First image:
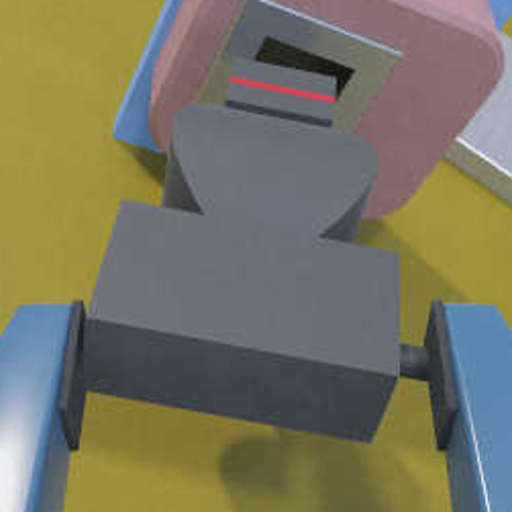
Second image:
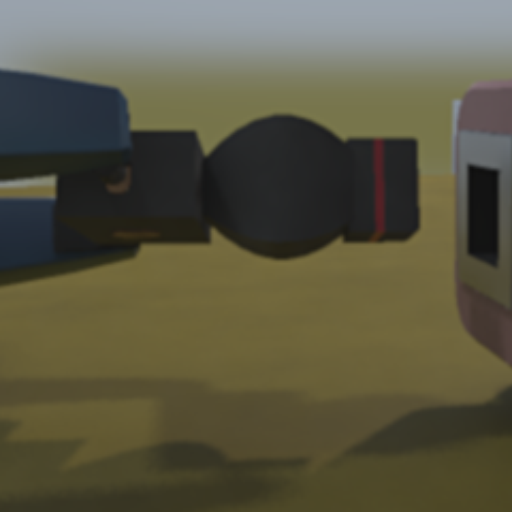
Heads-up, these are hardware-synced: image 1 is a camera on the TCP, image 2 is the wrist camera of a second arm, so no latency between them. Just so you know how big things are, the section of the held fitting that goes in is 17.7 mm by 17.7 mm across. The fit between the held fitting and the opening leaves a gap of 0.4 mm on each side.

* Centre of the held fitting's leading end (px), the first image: [277, 107]
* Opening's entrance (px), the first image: [290, 90]
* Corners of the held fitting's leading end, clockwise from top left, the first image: [237, 57], [333, 77], [313, 153], [224, 135]
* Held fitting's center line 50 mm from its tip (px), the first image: [246, 309]
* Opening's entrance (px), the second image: [482, 214]
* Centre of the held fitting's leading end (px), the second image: [413, 191]
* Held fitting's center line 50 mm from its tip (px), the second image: [152, 192]
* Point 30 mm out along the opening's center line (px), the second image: [329, 218]
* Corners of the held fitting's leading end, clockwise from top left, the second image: [417, 140], [420, 229], [408, 240], [406, 158]
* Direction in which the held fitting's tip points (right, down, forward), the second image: [1.00, 0.00, 0.09]
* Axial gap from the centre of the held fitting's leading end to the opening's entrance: 12.5 mm
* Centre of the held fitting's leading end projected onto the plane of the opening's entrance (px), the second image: [474, 190]
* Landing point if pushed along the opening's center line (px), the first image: [275, 65]

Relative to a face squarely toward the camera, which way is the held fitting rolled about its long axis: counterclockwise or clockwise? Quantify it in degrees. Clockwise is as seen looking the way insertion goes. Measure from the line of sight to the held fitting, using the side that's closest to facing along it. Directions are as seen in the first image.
Clockwise, 3°

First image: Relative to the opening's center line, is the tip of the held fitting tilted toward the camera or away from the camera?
Away

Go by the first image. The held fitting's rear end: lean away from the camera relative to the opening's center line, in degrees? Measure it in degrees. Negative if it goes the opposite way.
-4

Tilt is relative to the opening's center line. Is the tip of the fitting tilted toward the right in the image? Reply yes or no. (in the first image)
yes

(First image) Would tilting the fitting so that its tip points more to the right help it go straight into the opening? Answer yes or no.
no

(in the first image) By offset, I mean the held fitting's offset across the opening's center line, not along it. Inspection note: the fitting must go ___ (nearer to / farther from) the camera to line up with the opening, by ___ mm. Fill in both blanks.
Farther from, 6.0 mm

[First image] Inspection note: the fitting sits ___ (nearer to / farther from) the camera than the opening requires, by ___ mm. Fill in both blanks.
Nearer to, 6.0 mm

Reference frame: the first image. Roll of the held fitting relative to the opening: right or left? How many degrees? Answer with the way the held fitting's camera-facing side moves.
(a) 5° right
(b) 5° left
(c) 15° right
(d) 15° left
d

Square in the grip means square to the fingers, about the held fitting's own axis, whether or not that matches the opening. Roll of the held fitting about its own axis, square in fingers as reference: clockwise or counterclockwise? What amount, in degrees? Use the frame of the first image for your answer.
Clockwise, 9°

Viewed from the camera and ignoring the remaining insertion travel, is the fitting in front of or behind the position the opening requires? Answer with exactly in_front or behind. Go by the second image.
behind

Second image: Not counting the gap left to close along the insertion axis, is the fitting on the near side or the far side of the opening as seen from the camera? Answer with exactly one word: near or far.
far
